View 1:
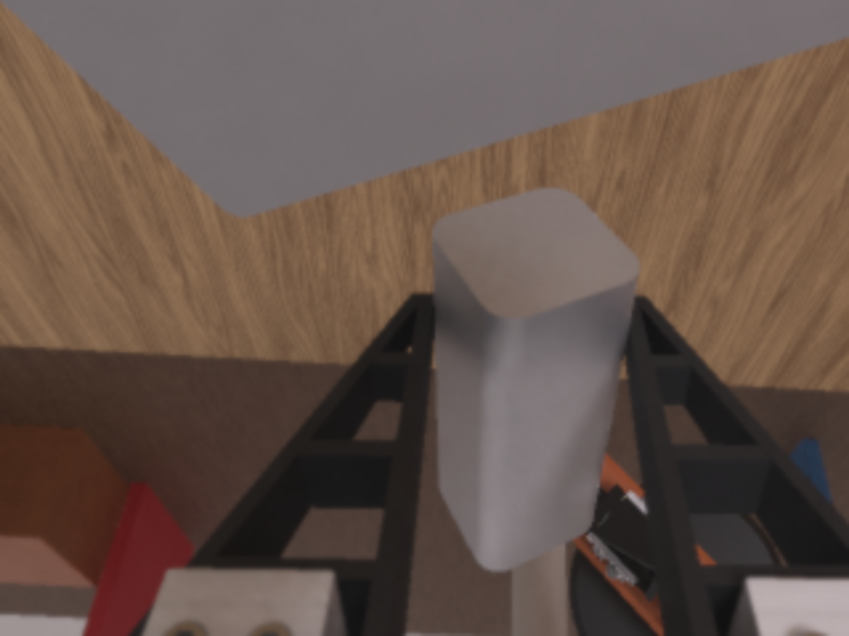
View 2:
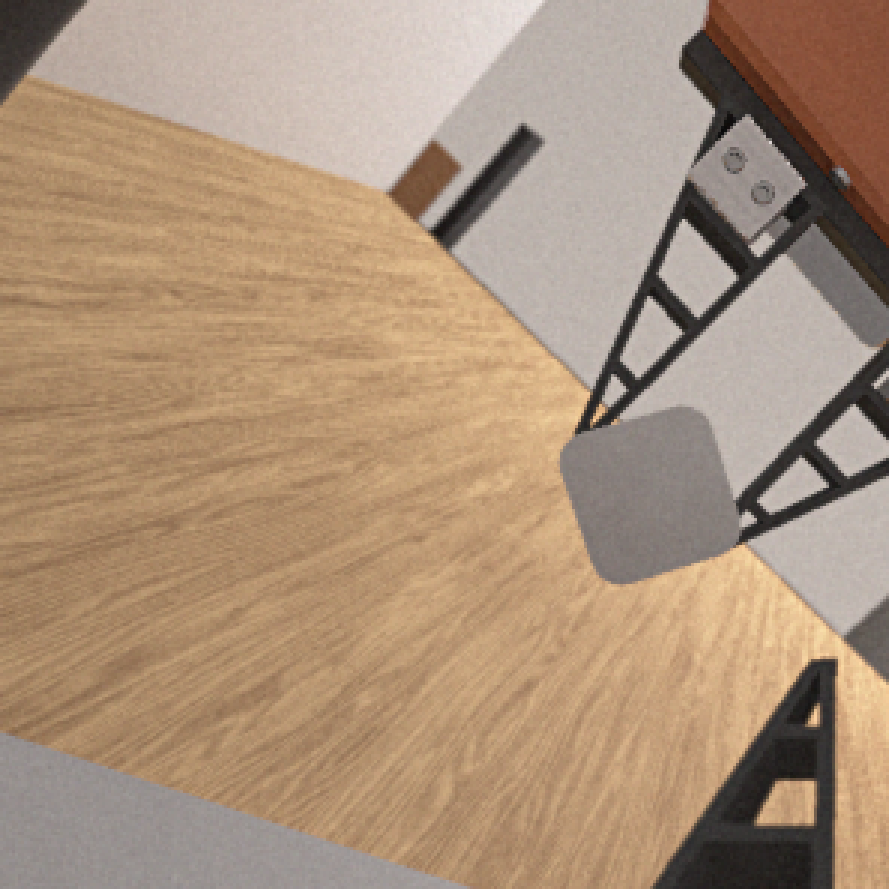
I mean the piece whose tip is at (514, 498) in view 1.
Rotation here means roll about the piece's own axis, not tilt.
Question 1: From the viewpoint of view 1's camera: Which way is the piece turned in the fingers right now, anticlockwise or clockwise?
anticlockwise

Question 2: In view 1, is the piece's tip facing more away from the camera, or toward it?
away

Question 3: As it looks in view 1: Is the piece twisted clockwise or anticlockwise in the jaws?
anticlockwise

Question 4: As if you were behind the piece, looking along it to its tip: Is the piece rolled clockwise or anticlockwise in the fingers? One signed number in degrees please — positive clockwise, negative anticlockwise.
-28
